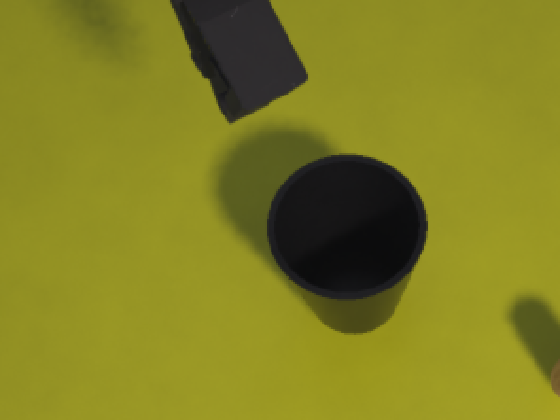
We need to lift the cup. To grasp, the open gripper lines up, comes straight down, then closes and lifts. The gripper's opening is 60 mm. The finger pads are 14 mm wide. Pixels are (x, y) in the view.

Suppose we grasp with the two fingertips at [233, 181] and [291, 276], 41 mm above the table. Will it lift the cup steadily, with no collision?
No
